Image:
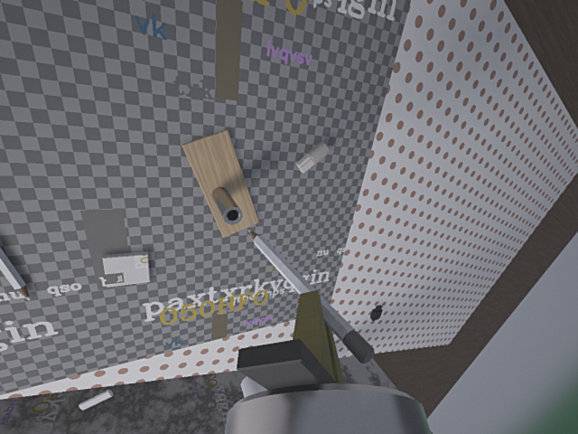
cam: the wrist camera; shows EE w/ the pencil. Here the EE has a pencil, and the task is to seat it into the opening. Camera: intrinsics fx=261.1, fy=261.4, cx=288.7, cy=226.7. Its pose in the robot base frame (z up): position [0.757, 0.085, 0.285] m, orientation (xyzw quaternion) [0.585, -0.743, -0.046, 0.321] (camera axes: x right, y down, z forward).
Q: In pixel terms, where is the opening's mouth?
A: (233, 216)
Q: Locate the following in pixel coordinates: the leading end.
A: (249, 229)
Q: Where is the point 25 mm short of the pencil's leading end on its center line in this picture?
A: (264, 245)
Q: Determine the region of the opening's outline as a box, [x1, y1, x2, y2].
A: [227, 210, 239, 221]
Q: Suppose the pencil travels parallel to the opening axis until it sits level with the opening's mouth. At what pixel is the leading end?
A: (239, 215)
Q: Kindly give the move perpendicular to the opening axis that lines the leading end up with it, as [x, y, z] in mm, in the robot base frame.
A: [0.9, 5.0, 0.0]
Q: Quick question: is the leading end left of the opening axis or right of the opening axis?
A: Right
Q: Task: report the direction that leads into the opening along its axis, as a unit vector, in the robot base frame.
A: [0.00, 0.00, -1.00]
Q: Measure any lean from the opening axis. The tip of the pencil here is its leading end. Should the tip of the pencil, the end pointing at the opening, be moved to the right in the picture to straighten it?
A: Yes
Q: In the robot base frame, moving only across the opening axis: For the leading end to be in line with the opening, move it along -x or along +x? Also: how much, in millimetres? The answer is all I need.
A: 0.9 mm +x
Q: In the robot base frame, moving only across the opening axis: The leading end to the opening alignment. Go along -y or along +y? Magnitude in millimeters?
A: 5.0 mm +y
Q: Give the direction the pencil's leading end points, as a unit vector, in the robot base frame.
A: [0.04, 0.12, -0.99]
